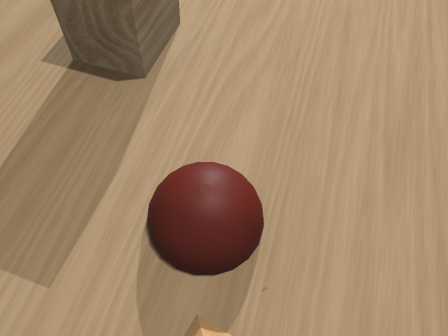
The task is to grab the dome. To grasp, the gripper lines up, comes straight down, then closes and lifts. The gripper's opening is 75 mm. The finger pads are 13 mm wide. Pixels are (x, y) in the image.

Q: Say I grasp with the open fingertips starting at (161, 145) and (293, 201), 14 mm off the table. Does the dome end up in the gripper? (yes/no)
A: no
